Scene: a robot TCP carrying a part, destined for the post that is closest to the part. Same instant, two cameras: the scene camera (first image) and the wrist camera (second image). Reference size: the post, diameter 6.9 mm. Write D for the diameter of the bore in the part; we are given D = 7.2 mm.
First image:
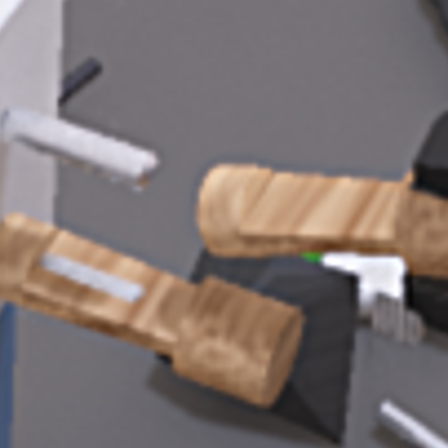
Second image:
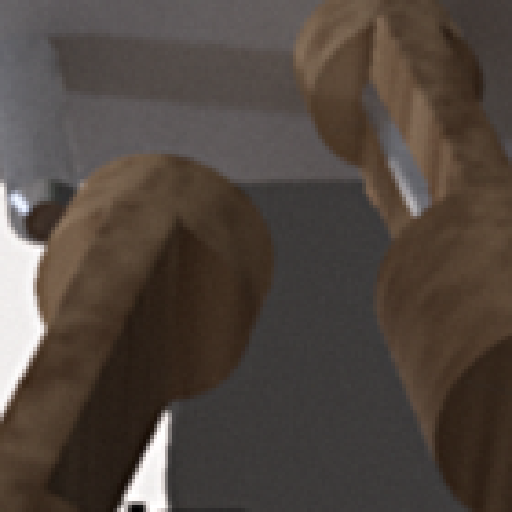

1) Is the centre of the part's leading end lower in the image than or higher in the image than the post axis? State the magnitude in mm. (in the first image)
2.3 mm lower
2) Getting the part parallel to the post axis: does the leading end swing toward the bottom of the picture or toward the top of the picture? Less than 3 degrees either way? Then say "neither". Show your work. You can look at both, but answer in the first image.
Leading end at (220, 210)
30 mm back along its center line: (362, 218)
If it were straight, that would be at (369, 265)
The difference has a component of 41.7 px toward the top of the picture
At about 5.44 px/mm, that's 41.7 / 5.44 = 7.7 mm
Its back end leans asin(7.7 / 30) = 15° that way, so its leading end points toward the bottom of the picture
Answer: Up
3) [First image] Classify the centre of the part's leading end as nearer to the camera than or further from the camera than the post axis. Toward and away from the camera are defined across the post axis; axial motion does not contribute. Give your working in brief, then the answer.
The first image: leading end at (220, 210), post at (152, 173)
The second image: leading end at (170, 244), post at (47, 221)
Let g be the gap along the axis, d the offset away from the first image's camera, and s the offset downward in the first image
s ≈ 2.3 mm
In the first image it looks 14.1 mm out along the axis: 0.96 g + 0.27 d = 14.1
In the second image it looks 9.5 mm across the axis (right is positive): 0.82 d + 0.58 s = 9.5
Solving: g = 11.9 mm, d = 10.0 mm
Answer: Further
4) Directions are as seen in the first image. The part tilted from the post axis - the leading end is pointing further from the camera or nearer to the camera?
Further
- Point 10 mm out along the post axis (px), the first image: (202, 191)
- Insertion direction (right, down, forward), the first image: [-0.87, -0.31, 0.38]
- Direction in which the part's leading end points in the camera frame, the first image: [-0.79, 0.00, 0.61]
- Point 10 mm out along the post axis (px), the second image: (56, 287)
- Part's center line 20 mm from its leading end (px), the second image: (97, 392)
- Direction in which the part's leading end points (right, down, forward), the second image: [0.36, -0.40, 0.85]
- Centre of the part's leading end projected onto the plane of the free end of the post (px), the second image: (151, 168)
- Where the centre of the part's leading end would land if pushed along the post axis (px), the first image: (162, 189)
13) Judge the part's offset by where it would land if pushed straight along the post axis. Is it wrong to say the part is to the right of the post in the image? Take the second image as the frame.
No
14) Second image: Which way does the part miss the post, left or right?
right
